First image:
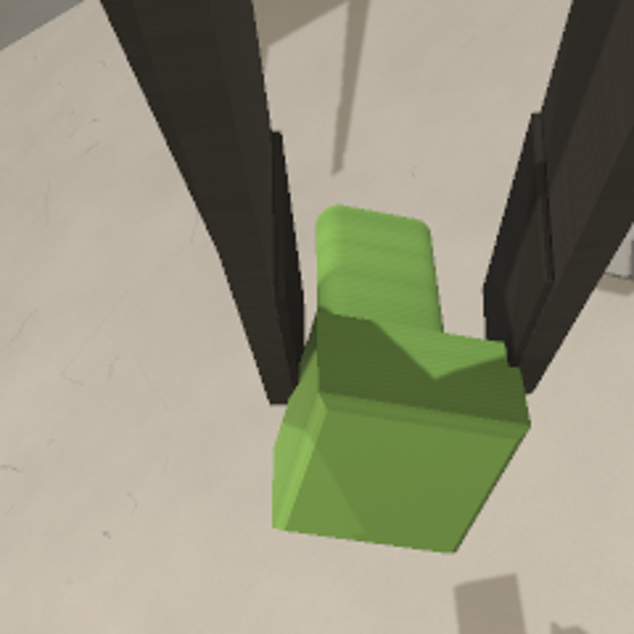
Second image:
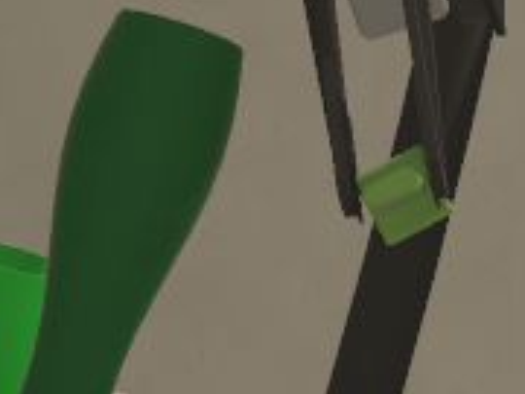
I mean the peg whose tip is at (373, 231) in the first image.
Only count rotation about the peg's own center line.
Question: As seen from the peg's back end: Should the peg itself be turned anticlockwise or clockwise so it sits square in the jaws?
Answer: anticlockwise

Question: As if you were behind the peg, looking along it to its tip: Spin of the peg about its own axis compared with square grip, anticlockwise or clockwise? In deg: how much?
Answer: clockwise, 17°
